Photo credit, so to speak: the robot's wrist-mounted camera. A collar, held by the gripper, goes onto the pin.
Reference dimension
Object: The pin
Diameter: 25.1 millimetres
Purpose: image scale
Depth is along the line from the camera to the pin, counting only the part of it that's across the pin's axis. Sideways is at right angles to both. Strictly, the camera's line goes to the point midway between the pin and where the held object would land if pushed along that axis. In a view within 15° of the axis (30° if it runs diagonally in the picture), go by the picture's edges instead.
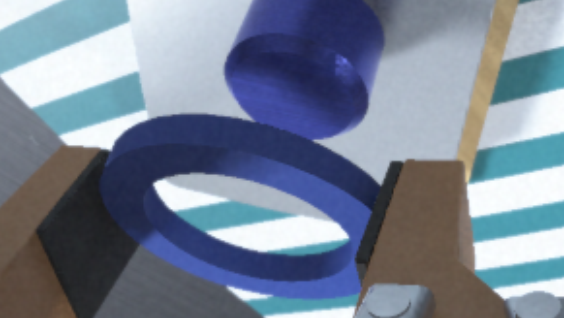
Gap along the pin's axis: 22 mm
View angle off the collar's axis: 63.1 degrees
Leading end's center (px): [253, 204]
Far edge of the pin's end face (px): [279, 134]

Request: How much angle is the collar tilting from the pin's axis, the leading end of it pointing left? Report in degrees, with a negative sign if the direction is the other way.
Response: 2.9

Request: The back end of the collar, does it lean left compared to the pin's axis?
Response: No

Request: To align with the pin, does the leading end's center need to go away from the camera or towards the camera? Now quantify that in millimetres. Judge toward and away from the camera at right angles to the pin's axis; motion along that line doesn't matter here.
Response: 1 mm away

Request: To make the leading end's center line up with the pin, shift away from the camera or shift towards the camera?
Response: Away

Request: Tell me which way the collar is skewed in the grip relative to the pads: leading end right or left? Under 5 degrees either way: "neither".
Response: neither
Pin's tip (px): [292, 98]

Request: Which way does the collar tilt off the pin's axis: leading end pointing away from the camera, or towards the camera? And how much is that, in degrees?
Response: 4.0 degrees towards

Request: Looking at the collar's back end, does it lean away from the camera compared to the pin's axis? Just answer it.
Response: Yes
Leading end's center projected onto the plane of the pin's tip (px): [290, 92]
